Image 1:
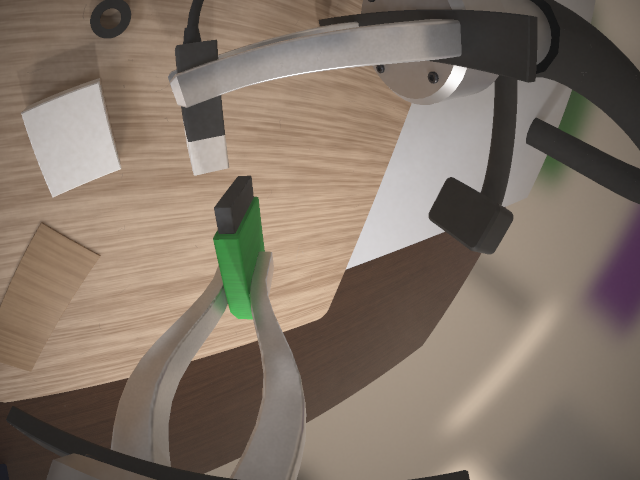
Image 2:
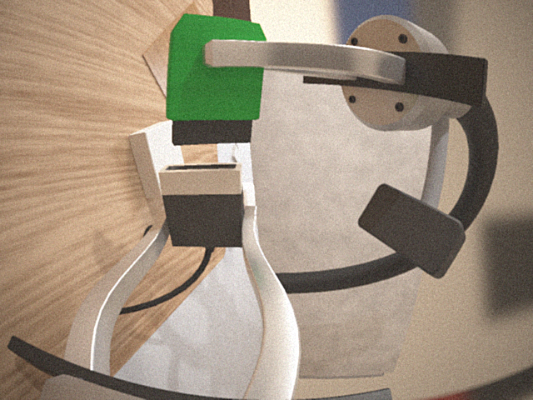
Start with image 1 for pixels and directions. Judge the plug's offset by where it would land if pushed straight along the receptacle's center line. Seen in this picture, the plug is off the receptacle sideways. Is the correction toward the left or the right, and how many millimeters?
Toward the left, 8.3 mm

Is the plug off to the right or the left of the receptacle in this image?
The right

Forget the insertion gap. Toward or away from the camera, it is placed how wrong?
Too much toward the camera

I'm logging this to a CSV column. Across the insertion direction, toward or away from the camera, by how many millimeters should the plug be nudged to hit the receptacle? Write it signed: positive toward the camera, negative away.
-6.6

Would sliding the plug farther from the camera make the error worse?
No

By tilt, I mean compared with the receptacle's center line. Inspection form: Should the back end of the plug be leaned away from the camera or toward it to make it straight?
The back end should be leaned 5.7° away from the camera.

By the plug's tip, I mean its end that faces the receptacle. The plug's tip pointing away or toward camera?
away
